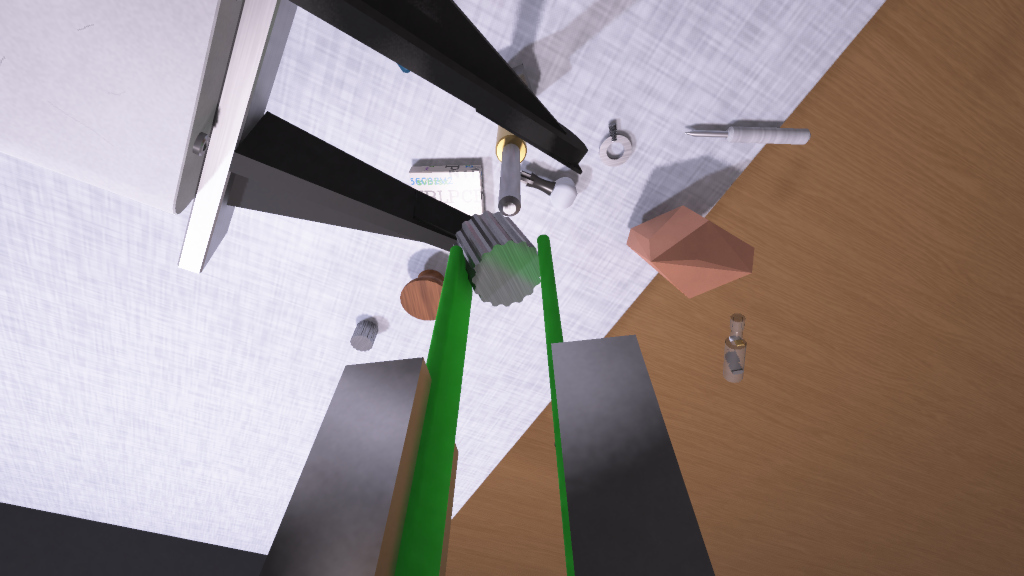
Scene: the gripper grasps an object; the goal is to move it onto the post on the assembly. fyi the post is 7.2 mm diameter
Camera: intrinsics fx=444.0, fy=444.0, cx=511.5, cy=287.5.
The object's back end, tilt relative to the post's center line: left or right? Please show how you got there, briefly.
Leading end at (486, 242)
10 mm back along its center line: (497, 258)
If it were straight, that would be at (484, 261)
The difference has a component of 12.8 px right
At about 3.8 px/mm, that's 12.8 / 3.8 = 3.4 mm
Its back end leans asin(3.4 / 10) = 20° that way, so its leading end points left
Answer: right
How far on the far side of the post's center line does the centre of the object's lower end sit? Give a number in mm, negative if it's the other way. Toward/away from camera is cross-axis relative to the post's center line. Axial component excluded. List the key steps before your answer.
Leading end at (486, 242), post at (509, 208)
Gap along the axis ≈ 18.5 mm
Pushed straight on, it lands at (489, 212)
Its miss has a component of 5.1 px to the far side
Scale that way ≈ 2.89 px/mm
Offset = 5.1 / 2.89 = 1.8 mm
Answer: 1.8
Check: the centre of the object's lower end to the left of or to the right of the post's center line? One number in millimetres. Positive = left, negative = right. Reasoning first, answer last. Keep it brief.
Leading end at (486, 242), post at (509, 208)
Gap along the axis ≈ 18.5 mm
Pushed straight on, it lands at (489, 212)
Its miss has a component of 19.4 px left
Scale that way ≈ 3.19 px/mm
Offset = 19.4 / 3.19 = 6.1 mm
Answer: 6.1
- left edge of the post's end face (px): (502, 207)
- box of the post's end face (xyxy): [502, 202, 516, 214]
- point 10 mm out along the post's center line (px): (508, 223)
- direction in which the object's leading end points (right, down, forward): [-0.33, -0.51, 0.79]
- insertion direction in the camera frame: [0.01, -0.59, 0.80]
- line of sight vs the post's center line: 26 degrees
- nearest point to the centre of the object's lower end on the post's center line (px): (508, 238)
